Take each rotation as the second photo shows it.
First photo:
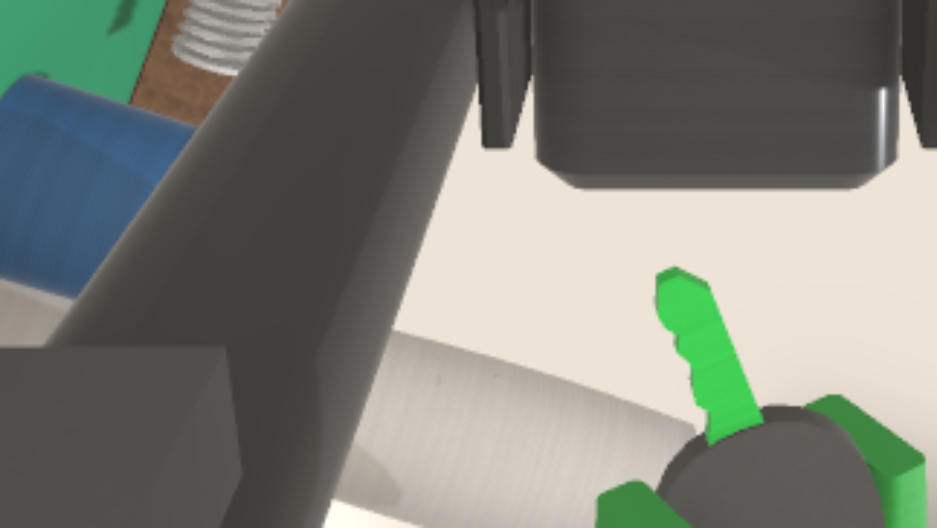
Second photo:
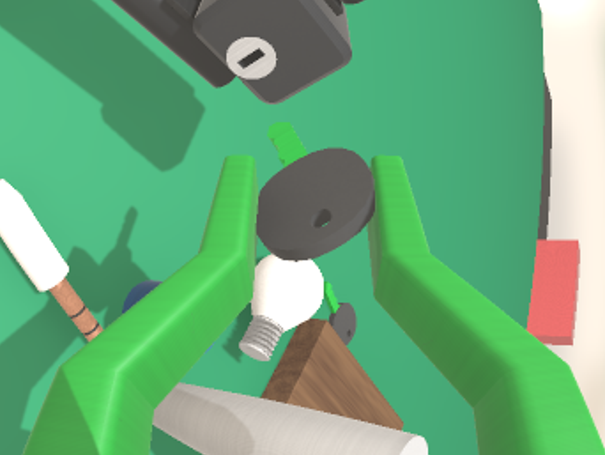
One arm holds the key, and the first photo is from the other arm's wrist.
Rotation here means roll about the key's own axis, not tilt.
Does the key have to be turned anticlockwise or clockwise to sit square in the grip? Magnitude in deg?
26° clockwise

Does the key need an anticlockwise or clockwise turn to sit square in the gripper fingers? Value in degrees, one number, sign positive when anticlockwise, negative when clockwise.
-26

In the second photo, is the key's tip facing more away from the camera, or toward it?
Away
